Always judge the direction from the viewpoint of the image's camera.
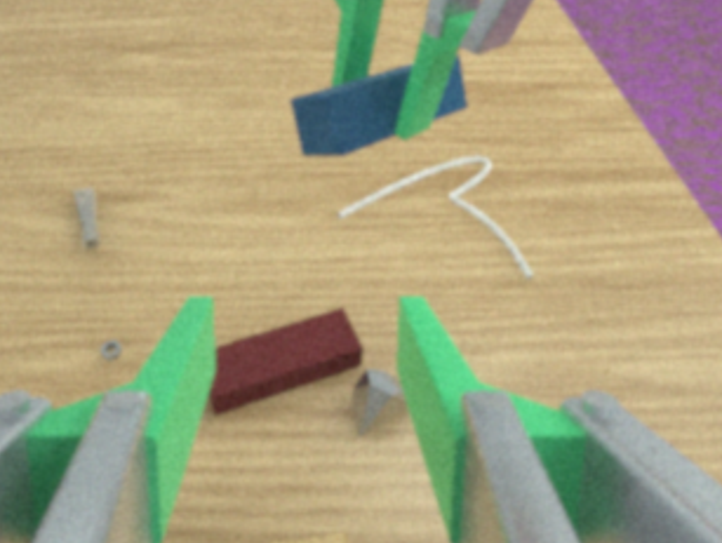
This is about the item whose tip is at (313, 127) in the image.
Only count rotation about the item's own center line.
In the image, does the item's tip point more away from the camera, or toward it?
Toward
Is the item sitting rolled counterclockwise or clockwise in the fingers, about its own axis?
Counterclockwise
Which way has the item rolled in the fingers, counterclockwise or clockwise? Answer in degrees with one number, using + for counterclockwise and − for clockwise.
30.4
